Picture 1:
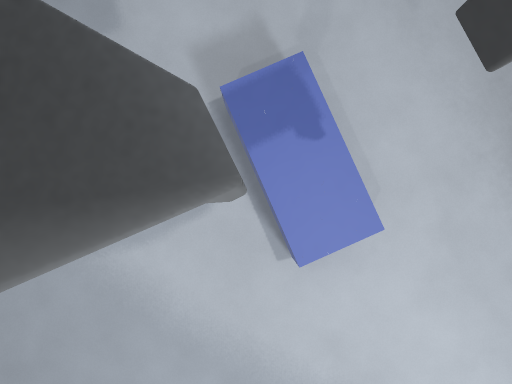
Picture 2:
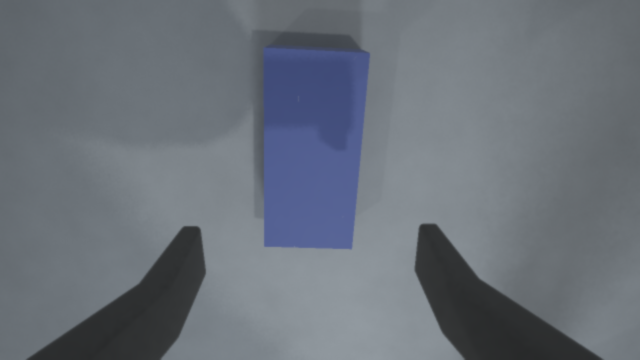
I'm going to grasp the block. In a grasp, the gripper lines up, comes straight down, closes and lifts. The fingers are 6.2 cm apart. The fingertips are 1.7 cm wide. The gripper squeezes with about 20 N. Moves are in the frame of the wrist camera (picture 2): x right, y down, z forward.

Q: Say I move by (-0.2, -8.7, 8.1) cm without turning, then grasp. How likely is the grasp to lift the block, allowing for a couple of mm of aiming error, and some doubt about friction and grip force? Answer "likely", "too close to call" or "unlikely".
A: likely

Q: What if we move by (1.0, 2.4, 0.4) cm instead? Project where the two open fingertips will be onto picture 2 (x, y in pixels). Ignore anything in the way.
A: (242, 328) and (447, 325)

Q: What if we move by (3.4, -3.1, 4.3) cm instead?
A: (321, 153) and (474, 153)

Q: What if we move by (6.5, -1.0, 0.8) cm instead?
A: (422, 215) and (618, 213)

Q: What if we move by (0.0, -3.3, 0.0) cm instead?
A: (203, 137) and (416, 136)

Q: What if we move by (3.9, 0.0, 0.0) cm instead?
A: (338, 251) and (549, 249)

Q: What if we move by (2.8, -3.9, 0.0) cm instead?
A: (301, 115) and (512, 115)

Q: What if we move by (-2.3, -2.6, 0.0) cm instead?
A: (124, 162) and (338, 161)
